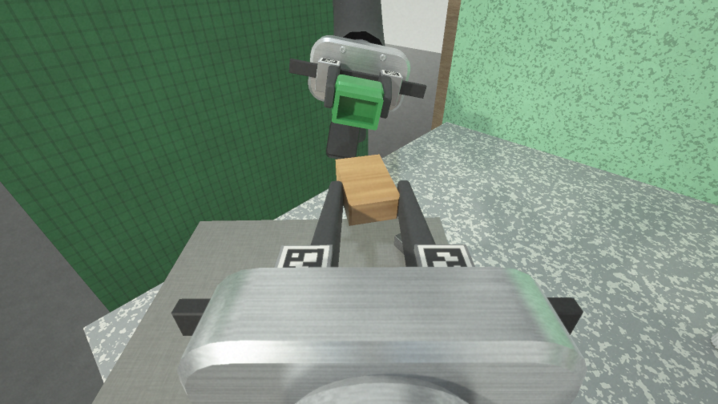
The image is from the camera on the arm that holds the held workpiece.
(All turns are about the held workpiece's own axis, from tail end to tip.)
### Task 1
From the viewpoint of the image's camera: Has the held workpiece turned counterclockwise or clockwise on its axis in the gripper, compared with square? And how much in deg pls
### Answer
Clockwise, 1°
